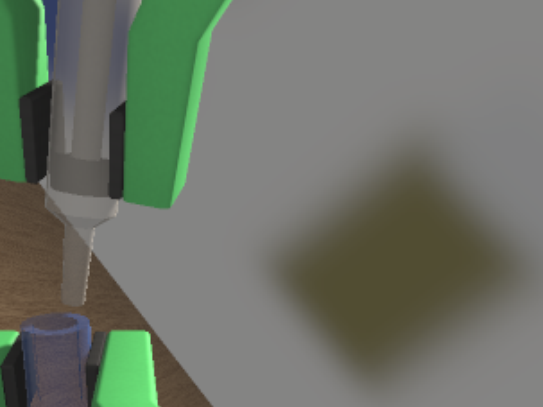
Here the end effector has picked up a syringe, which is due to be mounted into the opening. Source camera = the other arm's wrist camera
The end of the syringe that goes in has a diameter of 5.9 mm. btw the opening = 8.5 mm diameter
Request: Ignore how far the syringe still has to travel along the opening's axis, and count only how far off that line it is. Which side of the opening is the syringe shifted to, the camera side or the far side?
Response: The far side, 9.0 mm.
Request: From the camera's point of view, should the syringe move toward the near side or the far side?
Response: Toward the near side.
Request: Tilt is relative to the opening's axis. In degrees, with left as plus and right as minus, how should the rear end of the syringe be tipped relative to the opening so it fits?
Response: +8°
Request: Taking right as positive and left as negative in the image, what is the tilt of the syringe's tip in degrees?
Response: -8°
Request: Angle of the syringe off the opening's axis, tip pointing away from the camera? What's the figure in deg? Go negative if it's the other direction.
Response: 4
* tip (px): (73, 302)
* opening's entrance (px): (55, 323)
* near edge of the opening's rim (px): (55, 330)
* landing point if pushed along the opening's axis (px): (73, 308)
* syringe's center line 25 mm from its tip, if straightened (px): (65, 178)
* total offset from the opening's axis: 9.8 mm
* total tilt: 9°
